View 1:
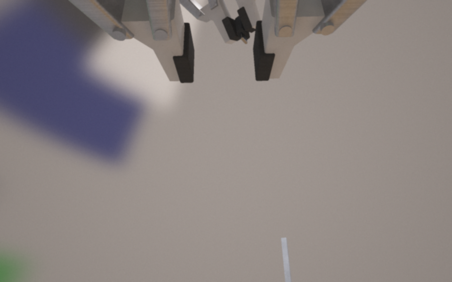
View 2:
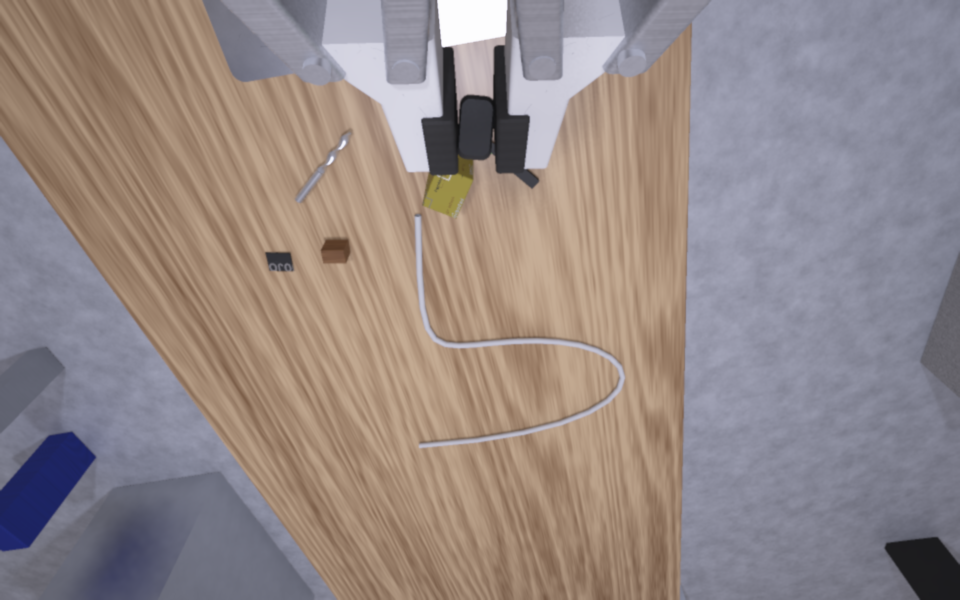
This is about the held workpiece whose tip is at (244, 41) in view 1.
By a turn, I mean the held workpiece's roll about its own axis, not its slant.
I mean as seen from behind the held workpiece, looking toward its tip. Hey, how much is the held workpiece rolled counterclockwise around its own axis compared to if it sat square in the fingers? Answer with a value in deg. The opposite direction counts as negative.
-6

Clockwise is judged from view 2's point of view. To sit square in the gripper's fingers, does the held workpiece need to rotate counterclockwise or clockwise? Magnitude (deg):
Counterclockwise, 6 deg

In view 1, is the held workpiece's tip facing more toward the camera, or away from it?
Toward

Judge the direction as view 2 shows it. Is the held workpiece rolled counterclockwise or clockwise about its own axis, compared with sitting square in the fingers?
Clockwise
